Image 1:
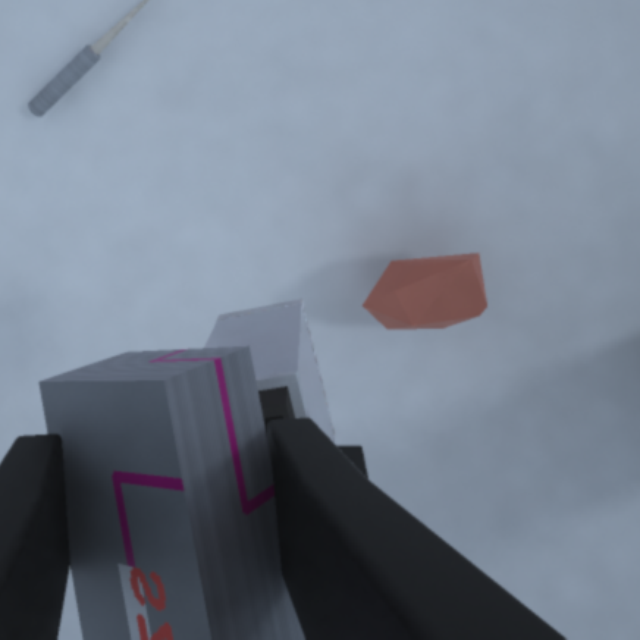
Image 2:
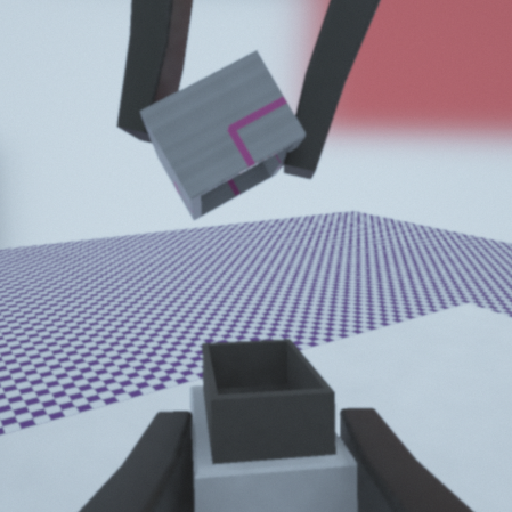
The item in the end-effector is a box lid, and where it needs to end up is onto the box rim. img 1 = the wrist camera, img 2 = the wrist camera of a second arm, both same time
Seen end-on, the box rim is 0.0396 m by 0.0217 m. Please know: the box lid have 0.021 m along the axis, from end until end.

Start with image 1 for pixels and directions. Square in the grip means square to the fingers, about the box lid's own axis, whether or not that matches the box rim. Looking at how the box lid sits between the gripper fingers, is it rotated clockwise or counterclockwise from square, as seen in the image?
Counterclockwise
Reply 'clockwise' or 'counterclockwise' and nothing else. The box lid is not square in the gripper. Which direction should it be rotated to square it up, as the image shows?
clockwise
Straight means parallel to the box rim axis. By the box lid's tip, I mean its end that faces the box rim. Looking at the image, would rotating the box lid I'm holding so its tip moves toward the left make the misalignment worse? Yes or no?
No
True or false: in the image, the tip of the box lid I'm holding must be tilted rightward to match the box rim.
False
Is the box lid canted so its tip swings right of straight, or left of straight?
Right
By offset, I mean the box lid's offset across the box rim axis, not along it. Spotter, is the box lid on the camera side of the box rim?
Yes
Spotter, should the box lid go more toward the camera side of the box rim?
No
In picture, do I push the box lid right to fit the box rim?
Yes
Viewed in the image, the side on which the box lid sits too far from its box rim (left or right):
Left
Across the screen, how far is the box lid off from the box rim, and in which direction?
9.6 mm to the left
